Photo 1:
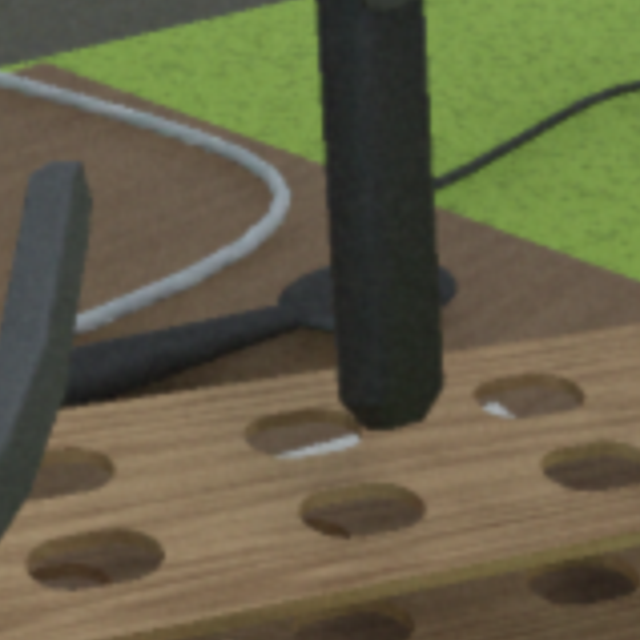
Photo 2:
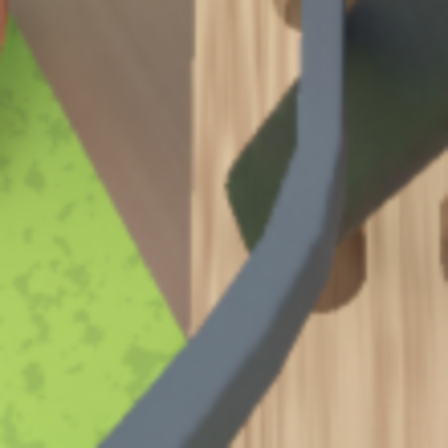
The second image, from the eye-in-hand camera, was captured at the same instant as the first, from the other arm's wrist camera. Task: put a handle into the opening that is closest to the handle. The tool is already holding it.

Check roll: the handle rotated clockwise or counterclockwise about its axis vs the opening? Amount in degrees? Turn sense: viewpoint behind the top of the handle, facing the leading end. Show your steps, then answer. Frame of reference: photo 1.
Across its leading end, its midline runs from (377, 420) to (409, 425)
Matched to the opening, that would run from (383, 418) to (403, 427)
So it's rolled about 21° counterclockwise
Answer: counterclockwise, 21 degrees
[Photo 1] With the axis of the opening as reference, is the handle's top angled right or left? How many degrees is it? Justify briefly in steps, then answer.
Leading end at (393, 422)
30 mm back along its center line: (380, 190)
If it were straight, that would be at (412, 210)
The difference has a component of 34.0 px left
At about 8.05 px/mm, that's 34.0 / 8.05 = 4.2 mm
Its top leans asin(4.2 / 30) = 8° that way, so its leading end points right
Answer: left, 8 degrees
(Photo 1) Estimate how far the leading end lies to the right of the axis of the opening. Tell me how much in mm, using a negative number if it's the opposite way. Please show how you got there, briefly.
Leading end at (393, 422), opening at (362, 509)
Gap along the axis ≈ 16.0 mm
Pushed straight in, it lands at (383, 527)
Its miss has a component of 22.5 px right
Scale that way ≈ 7.52 px/mm
Offset = 22.5 / 7.52 = 3.0 mm
Answer: +3.0
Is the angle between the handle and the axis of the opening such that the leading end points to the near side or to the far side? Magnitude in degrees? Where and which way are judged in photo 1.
near side, 17 degrees
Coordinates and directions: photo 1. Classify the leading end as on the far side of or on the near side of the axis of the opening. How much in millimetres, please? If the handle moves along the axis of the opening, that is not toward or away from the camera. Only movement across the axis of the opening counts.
near side, 3.8 mm
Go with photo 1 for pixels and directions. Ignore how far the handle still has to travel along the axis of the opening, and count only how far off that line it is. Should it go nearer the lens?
No
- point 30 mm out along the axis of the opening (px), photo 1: (379, 310)
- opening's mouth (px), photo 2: (319, 244)
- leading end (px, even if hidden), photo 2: (267, 220)
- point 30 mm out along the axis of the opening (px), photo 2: (297, 176)
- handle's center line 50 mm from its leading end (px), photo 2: (396, 81)
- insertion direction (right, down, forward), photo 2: [0.06, 0.34, 0.94]
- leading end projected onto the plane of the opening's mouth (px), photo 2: (281, 252)
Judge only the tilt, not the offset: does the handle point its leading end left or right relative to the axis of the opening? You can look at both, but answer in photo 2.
left
